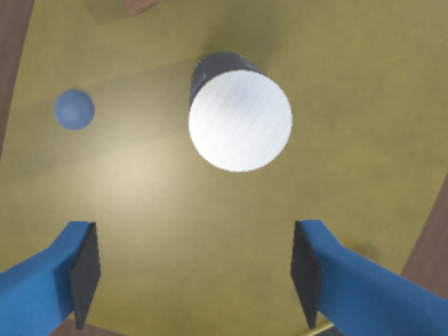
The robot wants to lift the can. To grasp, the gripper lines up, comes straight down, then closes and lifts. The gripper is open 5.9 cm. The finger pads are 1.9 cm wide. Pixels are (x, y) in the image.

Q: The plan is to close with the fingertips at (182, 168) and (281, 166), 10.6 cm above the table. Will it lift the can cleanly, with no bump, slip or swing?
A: No
